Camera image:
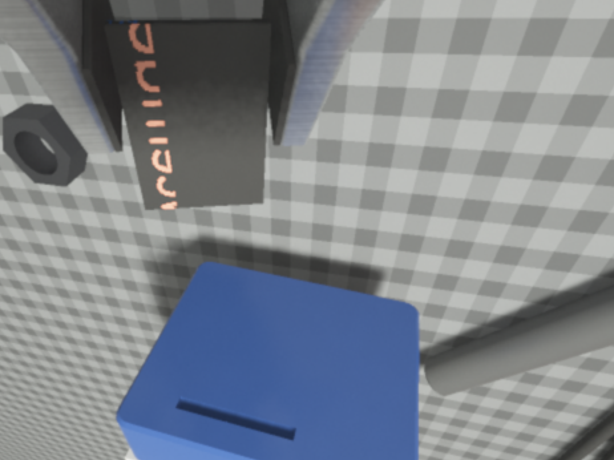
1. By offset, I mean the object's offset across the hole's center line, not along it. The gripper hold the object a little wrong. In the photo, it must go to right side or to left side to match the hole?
Right side
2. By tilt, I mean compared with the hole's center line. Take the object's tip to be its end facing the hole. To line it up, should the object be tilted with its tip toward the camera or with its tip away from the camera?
Tilt it 2° with its tip toward the camera.
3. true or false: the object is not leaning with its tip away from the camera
false
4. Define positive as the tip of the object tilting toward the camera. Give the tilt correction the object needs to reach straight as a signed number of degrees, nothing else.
2
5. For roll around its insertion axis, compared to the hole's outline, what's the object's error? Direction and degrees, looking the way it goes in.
Counterclockwise 23°
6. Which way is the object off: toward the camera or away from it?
Away from the camera, 33.7 mm.
